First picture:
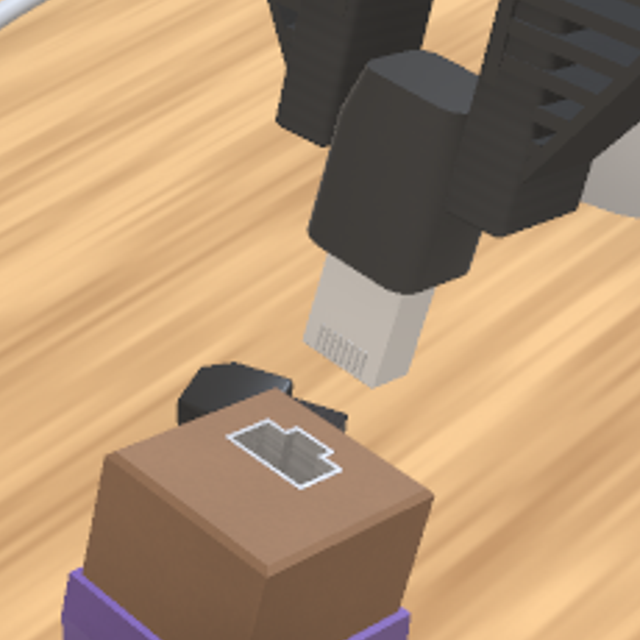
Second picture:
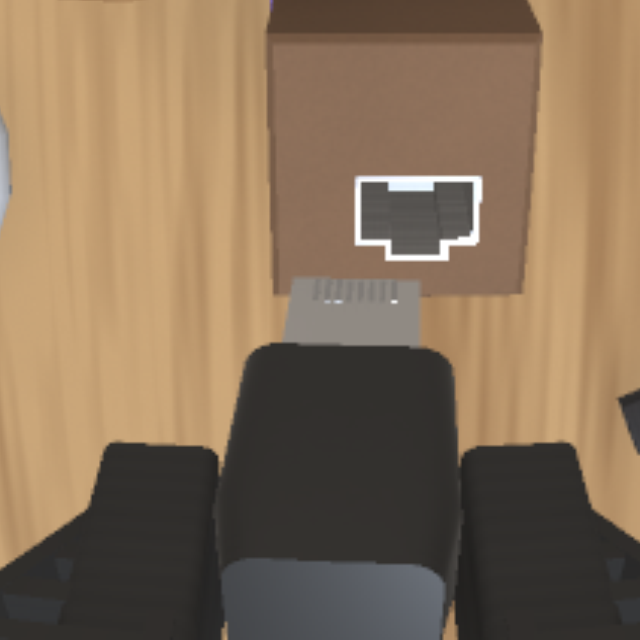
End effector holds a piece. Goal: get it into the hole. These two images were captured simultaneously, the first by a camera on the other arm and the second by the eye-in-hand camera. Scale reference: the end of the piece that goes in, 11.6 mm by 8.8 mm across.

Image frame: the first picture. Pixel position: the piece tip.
(353, 359)
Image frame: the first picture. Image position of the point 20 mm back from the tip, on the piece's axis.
(397, 217)
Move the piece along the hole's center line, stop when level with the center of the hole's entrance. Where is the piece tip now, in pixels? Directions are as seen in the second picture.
(356, 210)
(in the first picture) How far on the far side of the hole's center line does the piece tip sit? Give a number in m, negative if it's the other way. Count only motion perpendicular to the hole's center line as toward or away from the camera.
-0.0037
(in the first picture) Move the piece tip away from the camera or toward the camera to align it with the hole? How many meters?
0.0037 m away
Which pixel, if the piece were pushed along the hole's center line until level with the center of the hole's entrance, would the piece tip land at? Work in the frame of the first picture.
(321, 479)
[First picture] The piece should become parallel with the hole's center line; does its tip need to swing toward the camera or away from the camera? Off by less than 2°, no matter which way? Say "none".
none
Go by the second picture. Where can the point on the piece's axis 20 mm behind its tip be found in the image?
(345, 448)
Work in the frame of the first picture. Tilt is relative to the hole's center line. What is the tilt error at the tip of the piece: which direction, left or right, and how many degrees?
Left, 1.7°
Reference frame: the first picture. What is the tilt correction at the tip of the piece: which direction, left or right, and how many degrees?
Right, 1.7°
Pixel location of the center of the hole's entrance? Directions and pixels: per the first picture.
(283, 453)
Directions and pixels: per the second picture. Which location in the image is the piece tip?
(356, 306)
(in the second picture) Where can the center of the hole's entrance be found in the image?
(417, 211)
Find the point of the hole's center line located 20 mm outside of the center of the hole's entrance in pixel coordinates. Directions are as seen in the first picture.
(317, 322)
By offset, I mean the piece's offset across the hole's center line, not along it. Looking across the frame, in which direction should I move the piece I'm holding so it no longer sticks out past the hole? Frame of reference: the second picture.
To the right.
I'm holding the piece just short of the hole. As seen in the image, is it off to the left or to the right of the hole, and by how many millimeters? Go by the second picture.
To the left, 6.6 mm
